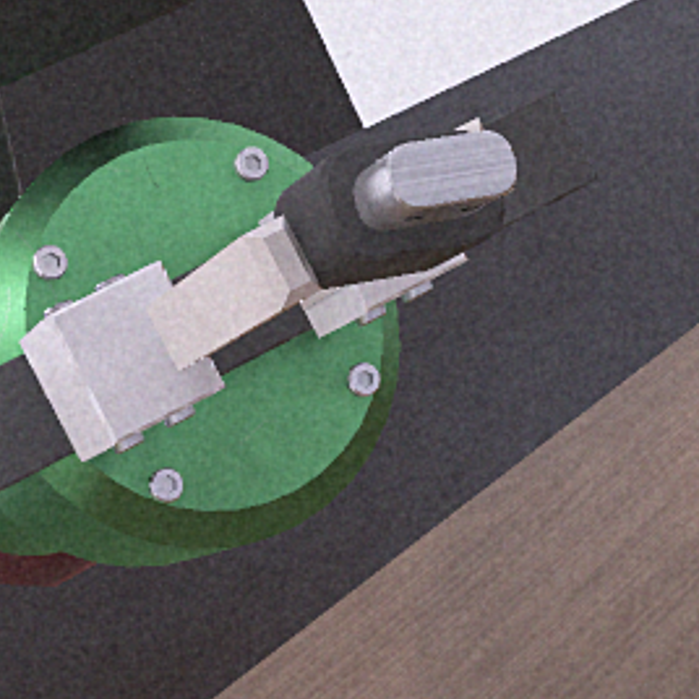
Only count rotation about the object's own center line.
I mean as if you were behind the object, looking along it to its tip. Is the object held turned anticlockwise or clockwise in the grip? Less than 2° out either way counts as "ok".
Anticlockwise

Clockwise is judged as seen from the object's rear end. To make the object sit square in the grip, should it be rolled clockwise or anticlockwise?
Clockwise

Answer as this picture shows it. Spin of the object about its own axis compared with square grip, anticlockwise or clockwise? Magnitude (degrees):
Clockwise, 15.7°

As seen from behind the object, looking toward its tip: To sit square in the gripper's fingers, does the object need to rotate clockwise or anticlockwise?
Clockwise
